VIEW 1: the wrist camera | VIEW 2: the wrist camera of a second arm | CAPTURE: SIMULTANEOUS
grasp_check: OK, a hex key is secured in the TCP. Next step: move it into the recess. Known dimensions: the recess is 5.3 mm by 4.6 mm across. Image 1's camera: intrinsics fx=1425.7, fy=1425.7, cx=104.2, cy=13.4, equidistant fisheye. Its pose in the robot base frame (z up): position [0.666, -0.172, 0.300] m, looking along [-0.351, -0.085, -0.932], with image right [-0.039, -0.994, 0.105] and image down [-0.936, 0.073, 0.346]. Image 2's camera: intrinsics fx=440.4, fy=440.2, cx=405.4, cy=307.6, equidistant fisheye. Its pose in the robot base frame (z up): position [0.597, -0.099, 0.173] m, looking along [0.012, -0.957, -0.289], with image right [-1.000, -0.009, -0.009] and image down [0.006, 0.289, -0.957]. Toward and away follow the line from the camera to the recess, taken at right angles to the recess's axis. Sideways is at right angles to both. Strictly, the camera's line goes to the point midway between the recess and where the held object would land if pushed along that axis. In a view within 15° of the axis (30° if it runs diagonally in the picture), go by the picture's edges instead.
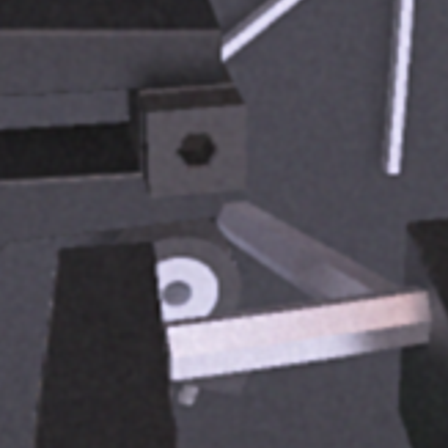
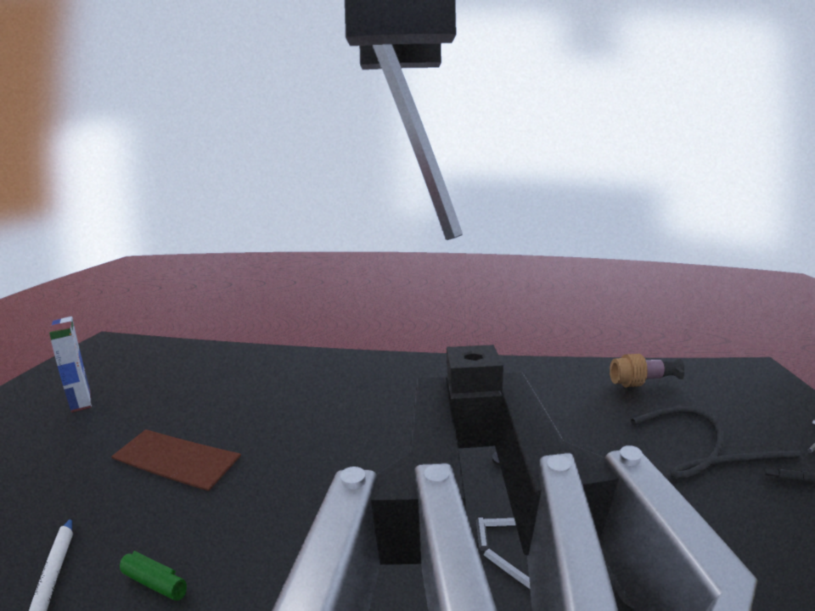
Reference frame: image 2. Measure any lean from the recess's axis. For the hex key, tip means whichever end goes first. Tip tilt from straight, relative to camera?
2° toward the camera.

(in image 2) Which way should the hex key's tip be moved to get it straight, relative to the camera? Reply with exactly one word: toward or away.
away

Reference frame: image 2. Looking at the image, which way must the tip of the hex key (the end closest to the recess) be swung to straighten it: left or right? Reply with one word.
left

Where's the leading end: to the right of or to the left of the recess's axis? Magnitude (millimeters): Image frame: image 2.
left, 4 mm

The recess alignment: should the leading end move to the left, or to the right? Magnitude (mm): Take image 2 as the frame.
right, 4 mm

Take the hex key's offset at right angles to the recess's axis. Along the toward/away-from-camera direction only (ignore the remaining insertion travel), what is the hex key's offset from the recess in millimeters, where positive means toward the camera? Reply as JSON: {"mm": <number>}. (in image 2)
{"mm": 1}

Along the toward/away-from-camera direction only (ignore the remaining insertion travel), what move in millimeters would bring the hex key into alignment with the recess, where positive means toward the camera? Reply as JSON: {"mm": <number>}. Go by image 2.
{"mm": -1}
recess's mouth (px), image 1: (197, 151)
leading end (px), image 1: (235, 219)
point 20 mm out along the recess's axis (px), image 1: (224, 217)
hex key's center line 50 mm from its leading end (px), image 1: (383, 310)
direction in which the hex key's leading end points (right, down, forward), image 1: [-0.15, -0.01, 0.99]
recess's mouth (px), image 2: (473, 355)
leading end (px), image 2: (454, 237)
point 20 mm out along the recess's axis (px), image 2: (473, 276)
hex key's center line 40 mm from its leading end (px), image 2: (394, 76)
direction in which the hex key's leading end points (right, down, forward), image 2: [0.34, 0.92, 0.21]
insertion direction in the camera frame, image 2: [0.05, 0.96, 0.29]
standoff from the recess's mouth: 29 mm
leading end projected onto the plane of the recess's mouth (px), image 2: (456, 357)
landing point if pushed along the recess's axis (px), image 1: (194, 121)
